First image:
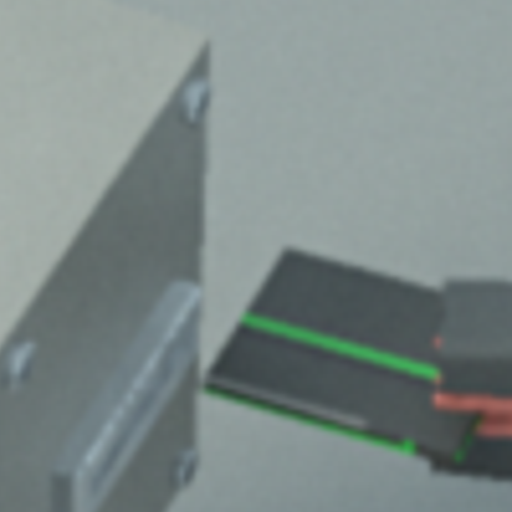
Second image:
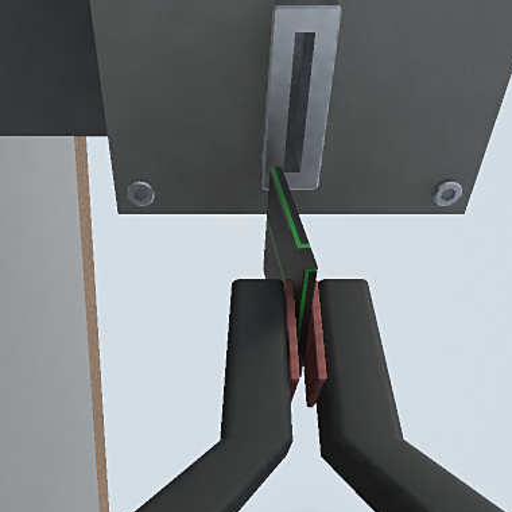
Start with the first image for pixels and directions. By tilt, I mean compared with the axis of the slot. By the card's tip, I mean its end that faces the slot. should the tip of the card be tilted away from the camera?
no

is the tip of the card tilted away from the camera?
yes

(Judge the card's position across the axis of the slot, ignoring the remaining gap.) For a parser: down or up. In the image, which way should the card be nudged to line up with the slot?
down

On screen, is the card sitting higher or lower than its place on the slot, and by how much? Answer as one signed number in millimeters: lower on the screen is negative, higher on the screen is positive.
+14.5 mm

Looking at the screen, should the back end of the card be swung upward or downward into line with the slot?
downward

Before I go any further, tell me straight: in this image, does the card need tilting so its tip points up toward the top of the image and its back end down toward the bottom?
Yes

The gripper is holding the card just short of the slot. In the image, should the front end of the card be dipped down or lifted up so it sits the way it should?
up

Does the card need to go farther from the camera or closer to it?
Closer to the camera, by 16.6 mm.
